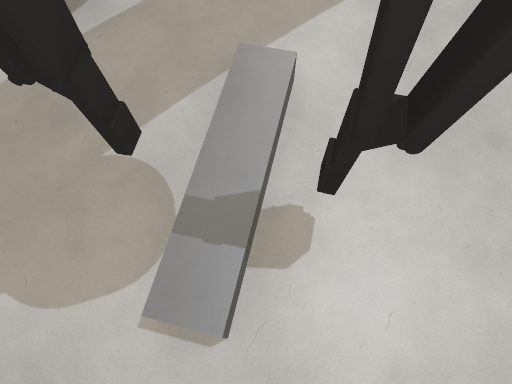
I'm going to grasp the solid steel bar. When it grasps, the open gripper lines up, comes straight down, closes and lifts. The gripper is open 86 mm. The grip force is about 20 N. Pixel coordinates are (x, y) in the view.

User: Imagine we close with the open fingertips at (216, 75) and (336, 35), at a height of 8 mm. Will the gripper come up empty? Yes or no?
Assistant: Yes
